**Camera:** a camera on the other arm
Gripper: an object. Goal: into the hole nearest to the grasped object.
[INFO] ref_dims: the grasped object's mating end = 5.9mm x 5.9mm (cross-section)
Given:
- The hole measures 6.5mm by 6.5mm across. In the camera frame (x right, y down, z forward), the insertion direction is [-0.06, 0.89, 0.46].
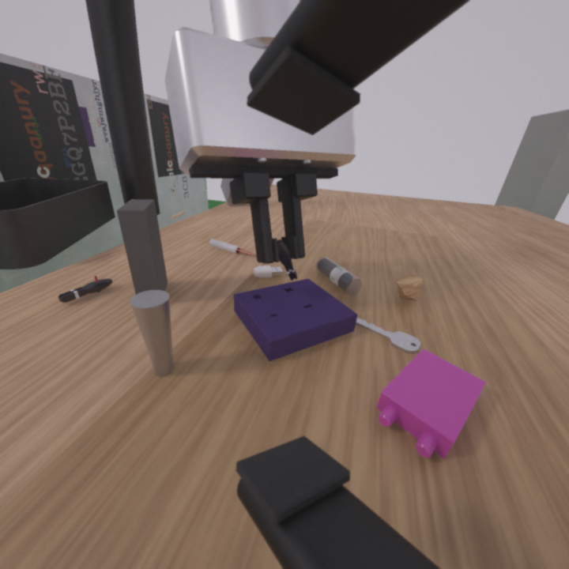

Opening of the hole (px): [289, 289]
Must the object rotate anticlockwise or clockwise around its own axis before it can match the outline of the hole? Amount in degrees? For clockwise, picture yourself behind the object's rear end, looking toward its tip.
Unclear from this view: probably between 18 degrees clockwise and 48 degrees anticlockwise. A closer look or another angle would help.
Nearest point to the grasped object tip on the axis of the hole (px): [290, 277]
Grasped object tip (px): [294, 278]
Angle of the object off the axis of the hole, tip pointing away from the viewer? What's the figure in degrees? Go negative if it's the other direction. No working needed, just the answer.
23
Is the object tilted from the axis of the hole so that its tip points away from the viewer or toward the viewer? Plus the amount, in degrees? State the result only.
Away, 23 degrees
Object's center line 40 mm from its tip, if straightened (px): [298, 231]
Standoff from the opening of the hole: 12 mm
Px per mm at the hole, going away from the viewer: 0.6
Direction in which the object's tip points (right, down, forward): [0.32, 0.63, 0.71]
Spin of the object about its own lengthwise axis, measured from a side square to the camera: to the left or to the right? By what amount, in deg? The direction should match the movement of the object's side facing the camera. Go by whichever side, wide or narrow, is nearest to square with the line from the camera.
Can't tell exactly from this view: probably between 26 degrees left and 41 degrees right. A closer look or another angle would help.
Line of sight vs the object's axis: 45 degrees
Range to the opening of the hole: 22.7 cm
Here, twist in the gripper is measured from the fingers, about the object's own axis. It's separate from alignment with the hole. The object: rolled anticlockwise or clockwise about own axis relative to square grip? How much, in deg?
Can't tell exactly from this view: somewhere between 52 degrees clockwise and 14 degrees anticlockwise. I'd look again from closer, or from another side.
